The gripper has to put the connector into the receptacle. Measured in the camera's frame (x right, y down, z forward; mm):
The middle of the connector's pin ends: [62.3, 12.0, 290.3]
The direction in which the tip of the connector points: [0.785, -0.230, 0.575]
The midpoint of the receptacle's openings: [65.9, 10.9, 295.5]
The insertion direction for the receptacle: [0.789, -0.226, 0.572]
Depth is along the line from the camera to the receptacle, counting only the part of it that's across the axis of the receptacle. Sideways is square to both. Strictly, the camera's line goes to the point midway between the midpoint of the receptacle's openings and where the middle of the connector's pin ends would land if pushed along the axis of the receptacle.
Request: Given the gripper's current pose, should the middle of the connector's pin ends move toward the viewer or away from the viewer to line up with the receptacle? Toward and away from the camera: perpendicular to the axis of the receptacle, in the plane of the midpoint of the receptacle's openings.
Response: away
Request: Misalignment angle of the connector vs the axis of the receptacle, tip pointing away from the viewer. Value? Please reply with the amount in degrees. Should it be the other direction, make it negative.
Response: 0
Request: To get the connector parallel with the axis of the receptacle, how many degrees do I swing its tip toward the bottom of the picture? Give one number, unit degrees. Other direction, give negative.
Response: 0
